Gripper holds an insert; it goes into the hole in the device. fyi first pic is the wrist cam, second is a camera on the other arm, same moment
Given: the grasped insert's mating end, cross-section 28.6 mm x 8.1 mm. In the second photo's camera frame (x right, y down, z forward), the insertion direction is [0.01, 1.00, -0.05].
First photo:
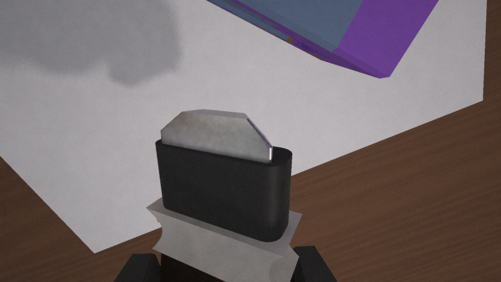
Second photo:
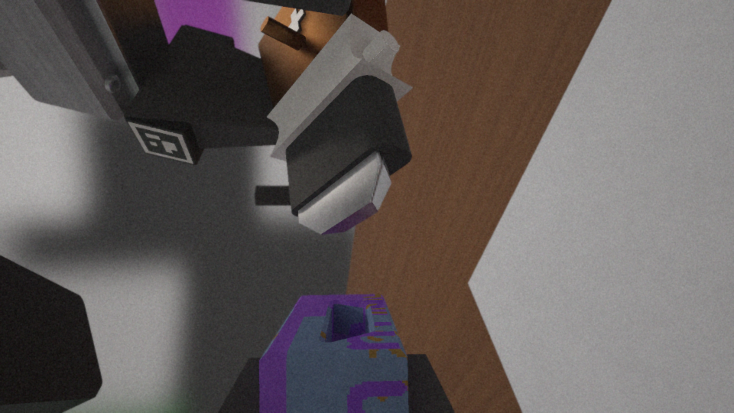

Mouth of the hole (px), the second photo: (348, 316)
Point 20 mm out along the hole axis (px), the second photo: (347, 221)
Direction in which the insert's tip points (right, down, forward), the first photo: [-0.01, -0.95, -0.31]
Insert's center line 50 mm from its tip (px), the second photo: (322, 53)
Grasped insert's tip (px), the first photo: (217, 113)
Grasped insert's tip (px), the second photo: (352, 220)

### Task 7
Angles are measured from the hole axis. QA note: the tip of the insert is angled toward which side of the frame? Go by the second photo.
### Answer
Right

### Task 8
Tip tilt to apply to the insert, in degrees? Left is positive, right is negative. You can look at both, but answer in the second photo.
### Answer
+9°
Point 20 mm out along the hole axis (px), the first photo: (220, 115)
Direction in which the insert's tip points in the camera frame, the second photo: [0.17, 0.89, -0.43]
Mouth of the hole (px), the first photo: (259, 23)
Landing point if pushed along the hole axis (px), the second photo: (353, 316)
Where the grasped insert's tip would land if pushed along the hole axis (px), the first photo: (255, 22)

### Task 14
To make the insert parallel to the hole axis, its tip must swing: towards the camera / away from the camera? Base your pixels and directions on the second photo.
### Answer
Away

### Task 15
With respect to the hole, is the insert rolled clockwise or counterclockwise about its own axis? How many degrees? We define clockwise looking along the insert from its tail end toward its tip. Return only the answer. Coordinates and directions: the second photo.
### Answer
Counterclockwise, 42 deg

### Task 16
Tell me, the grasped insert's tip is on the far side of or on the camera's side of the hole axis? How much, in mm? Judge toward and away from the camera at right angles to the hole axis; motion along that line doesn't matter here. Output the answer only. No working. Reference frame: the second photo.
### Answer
Camera's side, 0.5 mm

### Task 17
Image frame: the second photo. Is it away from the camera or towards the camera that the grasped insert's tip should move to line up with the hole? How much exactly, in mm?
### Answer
Away, 0.5 mm
